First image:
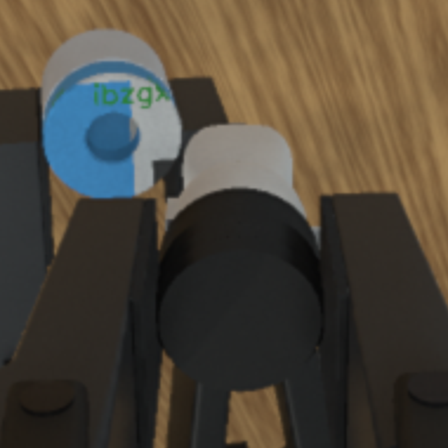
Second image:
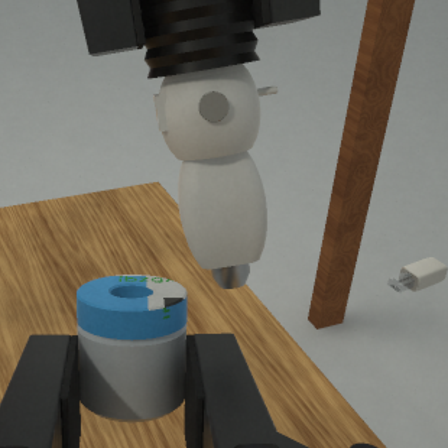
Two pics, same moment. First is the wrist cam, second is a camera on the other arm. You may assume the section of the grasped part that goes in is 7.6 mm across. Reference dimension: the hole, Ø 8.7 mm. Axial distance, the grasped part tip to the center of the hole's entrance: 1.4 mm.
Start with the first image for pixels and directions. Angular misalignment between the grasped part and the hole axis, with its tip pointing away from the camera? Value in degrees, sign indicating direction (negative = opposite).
3

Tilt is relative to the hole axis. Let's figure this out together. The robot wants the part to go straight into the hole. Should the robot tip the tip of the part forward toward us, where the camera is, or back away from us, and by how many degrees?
Forward toward us, 3 degrees.

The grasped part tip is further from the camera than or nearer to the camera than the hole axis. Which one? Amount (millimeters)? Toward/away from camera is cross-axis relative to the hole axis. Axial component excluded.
further, 5.7 mm

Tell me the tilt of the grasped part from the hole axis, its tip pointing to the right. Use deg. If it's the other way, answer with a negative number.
9

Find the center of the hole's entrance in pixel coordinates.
[113, 138]

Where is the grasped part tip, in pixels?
[237, 138]

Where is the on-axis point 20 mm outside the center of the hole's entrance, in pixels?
[123, 192]

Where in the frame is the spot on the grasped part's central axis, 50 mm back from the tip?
[239, 293]

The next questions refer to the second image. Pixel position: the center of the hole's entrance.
[131, 290]

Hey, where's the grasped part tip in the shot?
[232, 284]

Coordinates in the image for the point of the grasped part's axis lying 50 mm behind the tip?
[196, 21]

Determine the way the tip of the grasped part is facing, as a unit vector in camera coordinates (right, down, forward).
[0.16, 0.95, 0.26]

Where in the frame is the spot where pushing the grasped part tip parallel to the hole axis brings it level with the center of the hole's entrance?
[232, 291]

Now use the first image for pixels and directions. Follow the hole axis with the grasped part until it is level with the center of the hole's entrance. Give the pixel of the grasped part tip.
[235, 134]

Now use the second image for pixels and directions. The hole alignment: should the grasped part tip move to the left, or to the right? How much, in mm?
left, 19.9 mm

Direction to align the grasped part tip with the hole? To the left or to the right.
left
